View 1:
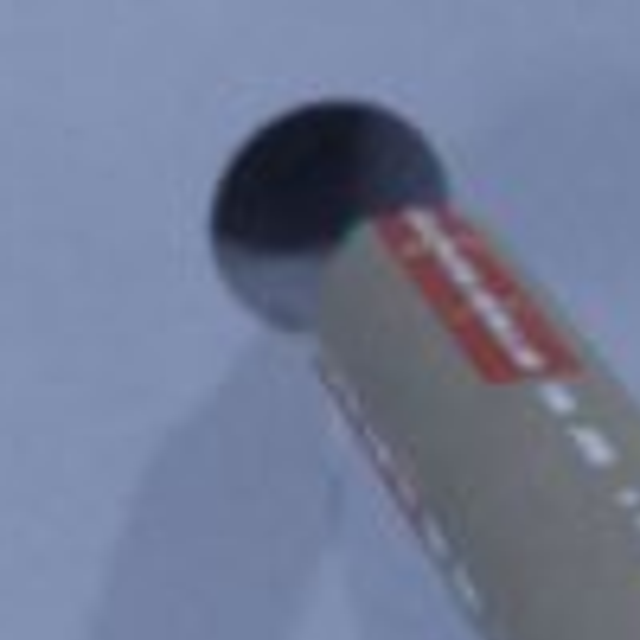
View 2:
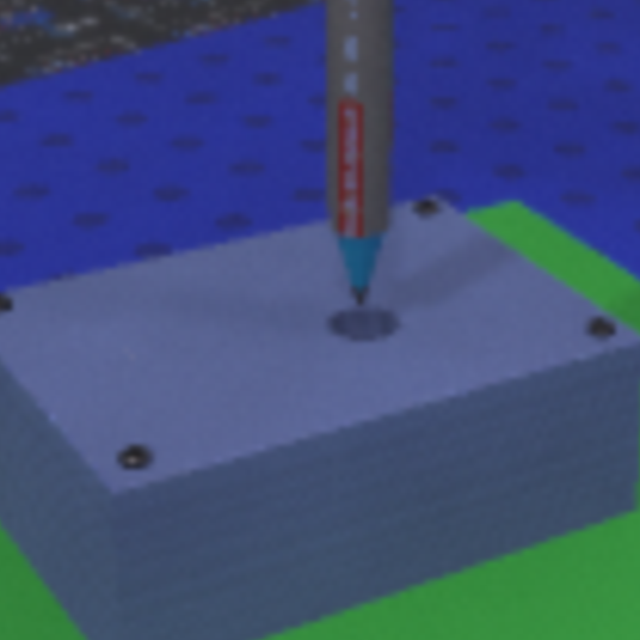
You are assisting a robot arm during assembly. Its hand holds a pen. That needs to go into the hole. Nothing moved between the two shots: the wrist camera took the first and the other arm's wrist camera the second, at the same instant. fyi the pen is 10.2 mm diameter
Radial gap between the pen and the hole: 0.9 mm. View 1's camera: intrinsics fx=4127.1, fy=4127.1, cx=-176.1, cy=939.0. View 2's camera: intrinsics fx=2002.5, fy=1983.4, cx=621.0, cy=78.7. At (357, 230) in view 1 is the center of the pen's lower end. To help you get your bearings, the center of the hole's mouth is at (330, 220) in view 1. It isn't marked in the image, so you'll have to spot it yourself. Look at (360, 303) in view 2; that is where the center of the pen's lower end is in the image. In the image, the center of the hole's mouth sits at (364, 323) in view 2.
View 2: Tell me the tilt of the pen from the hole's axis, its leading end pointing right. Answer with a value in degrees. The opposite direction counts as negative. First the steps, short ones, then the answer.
Leading end at (360, 303)
50 mm back along its center line: (359, 14)
If it were straight, that would be at (362, 14)
The difference has a component of 2.9 px left
At about 6.55 px/mm, that's 2.9 / 6.55 = 0.4 mm
Its tail end leans asin(0.4 / 50) = 0° that way
Final answer: 0

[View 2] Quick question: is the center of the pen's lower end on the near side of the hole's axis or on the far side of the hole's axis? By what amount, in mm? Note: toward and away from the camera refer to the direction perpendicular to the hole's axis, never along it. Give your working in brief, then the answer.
View 2: leading end at (360, 303), hole at (364, 323)
View 1: leading end at (357, 230), hole at (330, 220)
Let g be the gap along the axis, d the offset away from view 2's camera, and s the offset to the right in view 2
s ≈ -0.8 mm
In view 2 it looks 3.2 mm out along the axis: 0.89 g + 0.45 d = 3.2
In view 1 it looks 1.2 mm out along the axis: 0.34 g + 0.92 d - 0.19 s = 1.2
Solving: g = 3.7 mm, d = -0.2 mm
Final answer: near side, 0.2 mm
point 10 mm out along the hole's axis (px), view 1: (370, 281)
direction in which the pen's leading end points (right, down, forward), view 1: [-0.08, -0.43, 0.90]
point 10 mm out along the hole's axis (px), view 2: (365, 268)
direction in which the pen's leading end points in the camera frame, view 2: [-0.04, 0.94, 0.34]
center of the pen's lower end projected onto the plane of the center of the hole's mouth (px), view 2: (360, 324)
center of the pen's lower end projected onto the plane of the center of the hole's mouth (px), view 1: (343, 208)
